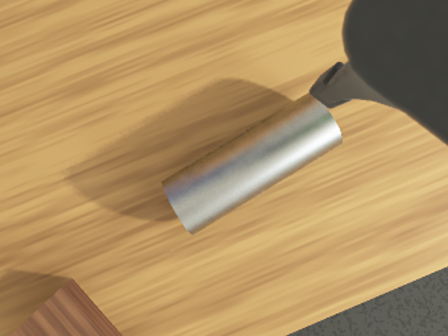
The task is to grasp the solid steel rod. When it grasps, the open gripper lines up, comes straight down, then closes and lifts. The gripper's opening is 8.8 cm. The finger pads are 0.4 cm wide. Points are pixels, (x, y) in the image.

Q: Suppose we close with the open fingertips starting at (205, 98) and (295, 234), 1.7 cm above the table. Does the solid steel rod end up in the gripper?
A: Yes
